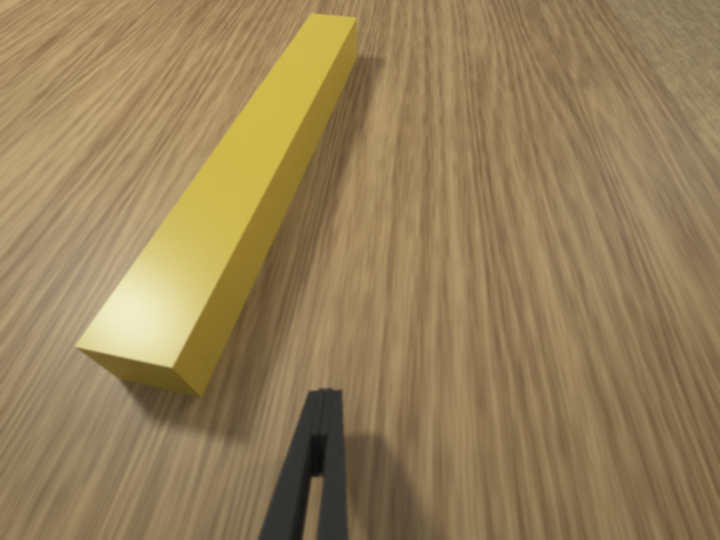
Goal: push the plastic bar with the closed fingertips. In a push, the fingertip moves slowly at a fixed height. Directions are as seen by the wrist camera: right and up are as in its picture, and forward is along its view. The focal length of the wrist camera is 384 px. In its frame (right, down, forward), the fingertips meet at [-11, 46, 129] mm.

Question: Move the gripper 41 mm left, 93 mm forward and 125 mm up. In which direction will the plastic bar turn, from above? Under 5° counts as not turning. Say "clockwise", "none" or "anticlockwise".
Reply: clockwise

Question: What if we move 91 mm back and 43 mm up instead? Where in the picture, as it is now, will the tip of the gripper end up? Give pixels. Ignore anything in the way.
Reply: [245, 302]

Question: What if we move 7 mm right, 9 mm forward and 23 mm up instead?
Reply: [347, 332]

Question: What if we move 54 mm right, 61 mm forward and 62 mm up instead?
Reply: [445, 237]

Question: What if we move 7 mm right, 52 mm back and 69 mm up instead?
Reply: [336, 156]

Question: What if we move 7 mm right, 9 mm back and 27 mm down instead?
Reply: [345, 503]
